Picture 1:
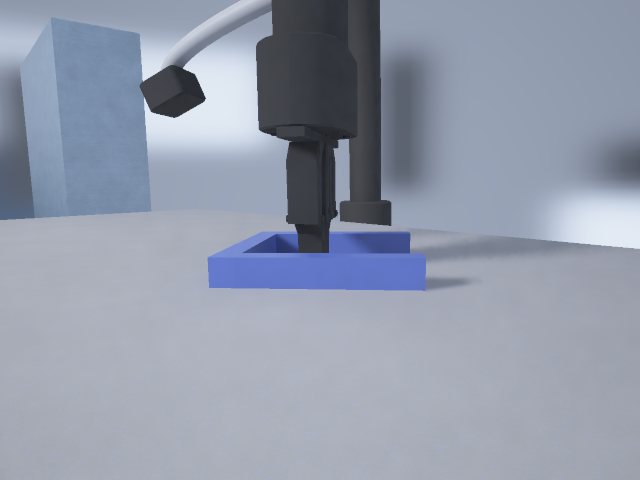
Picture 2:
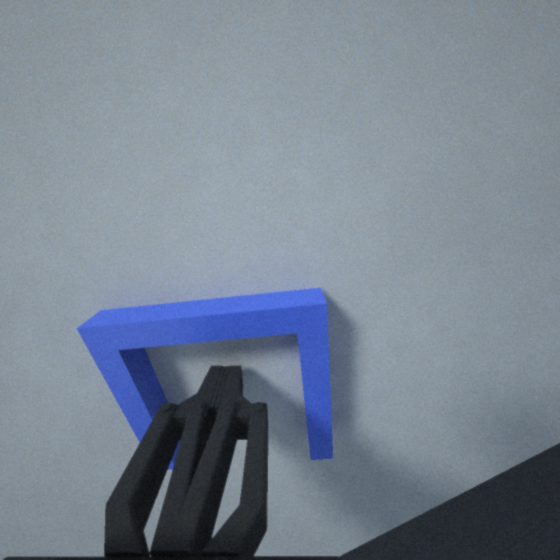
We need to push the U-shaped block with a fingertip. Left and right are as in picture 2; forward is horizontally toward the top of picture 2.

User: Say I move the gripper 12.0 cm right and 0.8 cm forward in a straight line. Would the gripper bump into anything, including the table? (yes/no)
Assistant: yes
